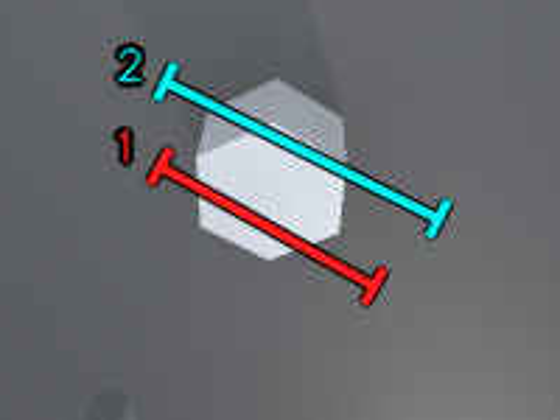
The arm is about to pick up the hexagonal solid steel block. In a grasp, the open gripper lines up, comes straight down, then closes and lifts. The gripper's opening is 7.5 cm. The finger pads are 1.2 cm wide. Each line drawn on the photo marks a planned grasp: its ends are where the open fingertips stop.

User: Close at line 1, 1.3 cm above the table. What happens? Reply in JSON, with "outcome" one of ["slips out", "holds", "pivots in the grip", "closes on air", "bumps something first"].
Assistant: {"outcome": "slips out"}
